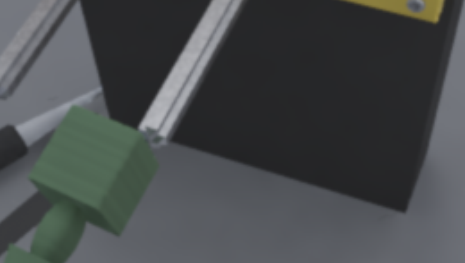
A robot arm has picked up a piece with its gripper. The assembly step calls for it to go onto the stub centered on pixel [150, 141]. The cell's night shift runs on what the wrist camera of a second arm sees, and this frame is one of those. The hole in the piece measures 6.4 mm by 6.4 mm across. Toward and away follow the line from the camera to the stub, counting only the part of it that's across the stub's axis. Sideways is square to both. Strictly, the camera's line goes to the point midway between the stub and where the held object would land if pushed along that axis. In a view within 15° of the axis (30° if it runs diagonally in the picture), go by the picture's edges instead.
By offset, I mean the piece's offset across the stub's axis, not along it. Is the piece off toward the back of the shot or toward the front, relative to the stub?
Toward the front

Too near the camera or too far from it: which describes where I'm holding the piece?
Too near the camera.

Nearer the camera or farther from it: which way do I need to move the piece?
Farther from it.

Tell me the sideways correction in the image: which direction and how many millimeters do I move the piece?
Right, 6 mm

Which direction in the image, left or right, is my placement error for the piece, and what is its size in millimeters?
Left, 6 mm

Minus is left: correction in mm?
6 mm

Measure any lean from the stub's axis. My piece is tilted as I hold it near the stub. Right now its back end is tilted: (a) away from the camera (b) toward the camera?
a
